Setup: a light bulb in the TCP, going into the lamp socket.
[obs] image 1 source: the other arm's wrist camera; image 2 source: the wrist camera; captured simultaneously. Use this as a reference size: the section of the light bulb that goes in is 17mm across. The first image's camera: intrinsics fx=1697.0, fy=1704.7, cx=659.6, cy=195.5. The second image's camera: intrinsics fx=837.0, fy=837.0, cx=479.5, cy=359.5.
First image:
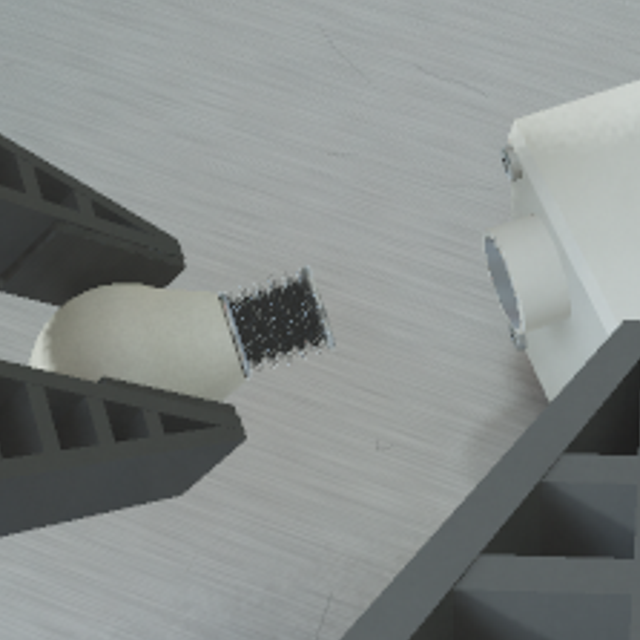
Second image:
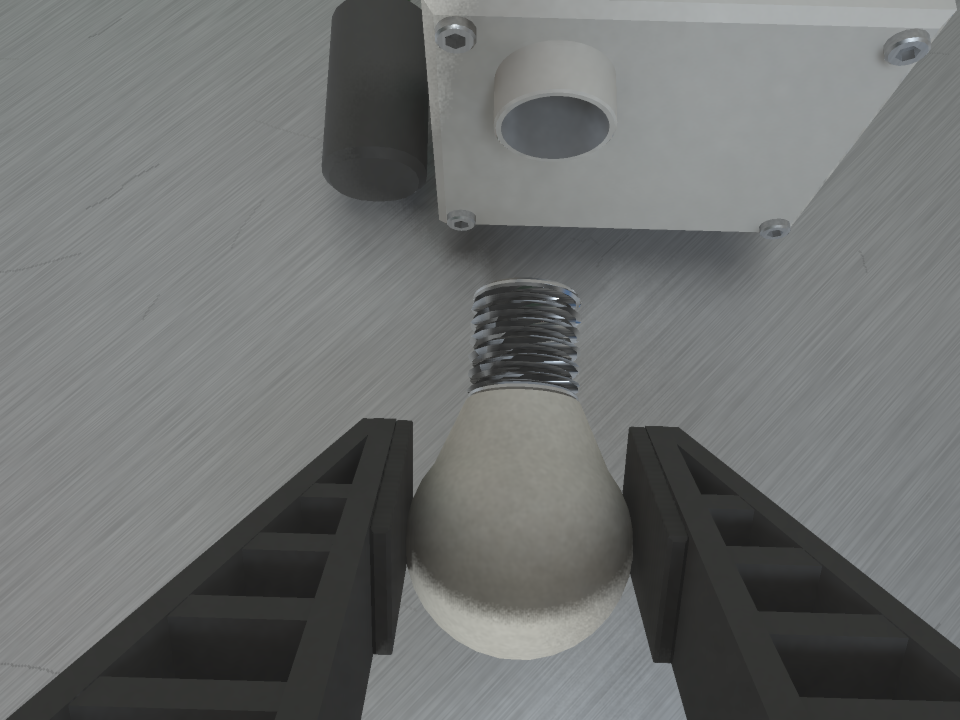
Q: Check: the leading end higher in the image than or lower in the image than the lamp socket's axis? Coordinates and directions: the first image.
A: higher
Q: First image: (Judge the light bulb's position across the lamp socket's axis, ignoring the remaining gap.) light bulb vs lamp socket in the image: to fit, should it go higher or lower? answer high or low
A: low
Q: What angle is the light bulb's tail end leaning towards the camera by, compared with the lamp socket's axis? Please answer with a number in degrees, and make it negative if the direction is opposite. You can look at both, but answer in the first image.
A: -2
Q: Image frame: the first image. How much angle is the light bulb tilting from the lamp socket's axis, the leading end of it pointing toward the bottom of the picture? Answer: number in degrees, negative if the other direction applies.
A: 0
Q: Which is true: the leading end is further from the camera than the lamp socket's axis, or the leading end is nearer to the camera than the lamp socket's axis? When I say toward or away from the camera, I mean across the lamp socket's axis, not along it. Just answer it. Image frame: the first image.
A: nearer
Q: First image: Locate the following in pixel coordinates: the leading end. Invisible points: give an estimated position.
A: (322, 306)
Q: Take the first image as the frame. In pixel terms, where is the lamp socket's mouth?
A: (502, 282)
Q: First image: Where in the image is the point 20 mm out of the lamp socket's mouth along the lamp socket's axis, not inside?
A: (402, 317)
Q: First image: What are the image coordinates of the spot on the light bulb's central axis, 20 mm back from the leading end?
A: (215, 342)
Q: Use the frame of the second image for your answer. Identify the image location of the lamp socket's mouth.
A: (554, 129)
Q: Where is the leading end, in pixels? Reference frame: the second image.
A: (526, 297)
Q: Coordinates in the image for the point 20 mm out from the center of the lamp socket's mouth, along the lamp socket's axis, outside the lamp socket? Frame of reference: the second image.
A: (555, 234)
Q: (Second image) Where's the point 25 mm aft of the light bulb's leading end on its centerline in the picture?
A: (521, 458)
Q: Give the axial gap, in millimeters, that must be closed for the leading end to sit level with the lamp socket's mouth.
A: 33.5 mm
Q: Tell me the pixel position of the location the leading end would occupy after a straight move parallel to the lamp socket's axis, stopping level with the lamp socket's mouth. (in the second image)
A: (528, 111)
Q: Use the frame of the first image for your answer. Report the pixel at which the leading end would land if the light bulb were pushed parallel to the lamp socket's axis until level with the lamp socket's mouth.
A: (492, 248)
